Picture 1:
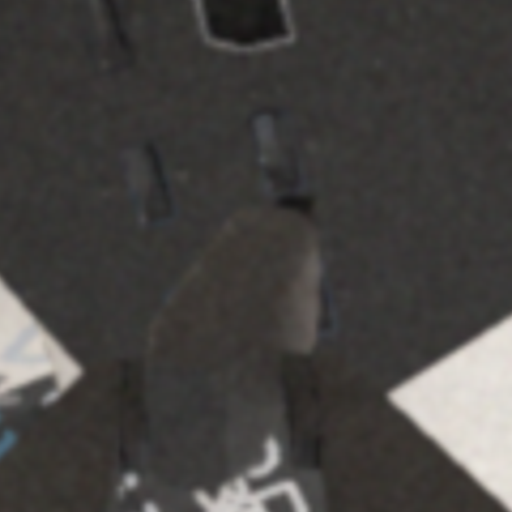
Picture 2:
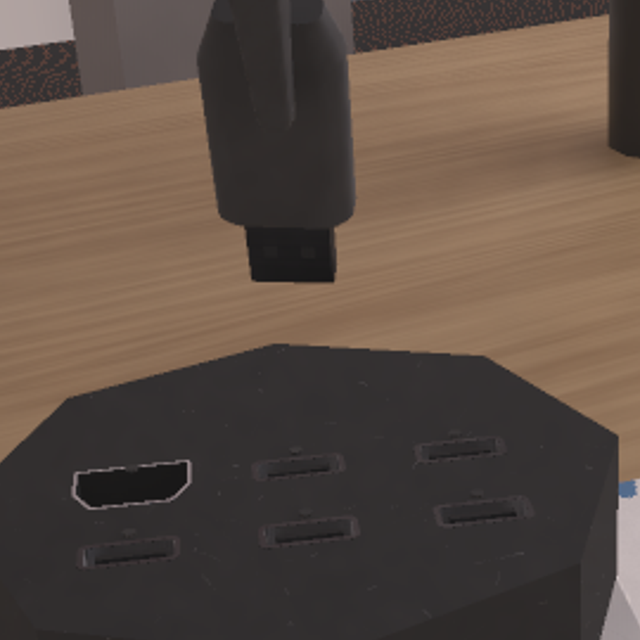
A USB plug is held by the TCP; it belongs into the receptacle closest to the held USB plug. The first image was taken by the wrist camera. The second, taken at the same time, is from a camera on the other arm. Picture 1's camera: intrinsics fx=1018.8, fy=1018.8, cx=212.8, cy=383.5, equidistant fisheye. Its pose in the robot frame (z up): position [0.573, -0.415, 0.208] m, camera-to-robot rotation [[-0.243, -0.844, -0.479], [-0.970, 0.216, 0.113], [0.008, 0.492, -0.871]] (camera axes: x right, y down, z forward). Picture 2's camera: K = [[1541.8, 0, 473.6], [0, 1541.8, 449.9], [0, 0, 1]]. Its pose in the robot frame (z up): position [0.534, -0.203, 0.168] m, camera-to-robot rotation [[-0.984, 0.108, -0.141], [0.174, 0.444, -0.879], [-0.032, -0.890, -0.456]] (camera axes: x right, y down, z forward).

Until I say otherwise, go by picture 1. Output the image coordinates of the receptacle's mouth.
(277, 152)

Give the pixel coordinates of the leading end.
(298, 239)

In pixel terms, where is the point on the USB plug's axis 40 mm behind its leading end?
(194, 415)

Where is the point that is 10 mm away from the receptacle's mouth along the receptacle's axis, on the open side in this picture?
(282, 172)

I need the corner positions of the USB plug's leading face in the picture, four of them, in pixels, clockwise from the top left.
(281, 193), (317, 196), (315, 285), (281, 281)

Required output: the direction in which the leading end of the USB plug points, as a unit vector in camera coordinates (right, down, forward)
[0.31, -0.52, 0.80]

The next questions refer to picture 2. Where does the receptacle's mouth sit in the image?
(298, 467)

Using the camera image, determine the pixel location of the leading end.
(294, 273)

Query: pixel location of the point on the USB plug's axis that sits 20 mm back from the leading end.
(282, 158)

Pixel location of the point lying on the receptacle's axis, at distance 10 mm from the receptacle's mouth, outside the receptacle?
(292, 408)

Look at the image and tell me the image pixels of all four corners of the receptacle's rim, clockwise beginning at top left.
(257, 464), (337, 455), (340, 470), (258, 479)

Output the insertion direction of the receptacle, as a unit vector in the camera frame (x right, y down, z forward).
[0.03, 0.89, 0.46]

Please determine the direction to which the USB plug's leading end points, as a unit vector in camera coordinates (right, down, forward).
[0.00, 0.70, 0.71]

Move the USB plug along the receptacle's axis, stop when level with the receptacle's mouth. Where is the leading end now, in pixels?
(311, 465)

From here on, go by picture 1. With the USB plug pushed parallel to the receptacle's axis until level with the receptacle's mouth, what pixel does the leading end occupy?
(281, 165)

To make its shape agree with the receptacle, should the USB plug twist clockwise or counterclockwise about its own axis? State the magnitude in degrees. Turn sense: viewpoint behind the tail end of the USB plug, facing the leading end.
counterclockwise, 13°

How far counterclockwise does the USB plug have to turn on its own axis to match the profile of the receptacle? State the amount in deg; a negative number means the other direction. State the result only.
+13

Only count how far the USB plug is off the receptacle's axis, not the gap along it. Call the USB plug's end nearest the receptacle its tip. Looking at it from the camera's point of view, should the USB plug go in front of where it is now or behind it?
front

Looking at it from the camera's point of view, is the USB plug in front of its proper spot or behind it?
behind

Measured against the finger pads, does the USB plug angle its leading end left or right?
right

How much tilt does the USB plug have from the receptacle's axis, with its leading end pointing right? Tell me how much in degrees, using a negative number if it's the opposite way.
+19

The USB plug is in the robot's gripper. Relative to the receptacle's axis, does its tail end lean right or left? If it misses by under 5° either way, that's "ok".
left
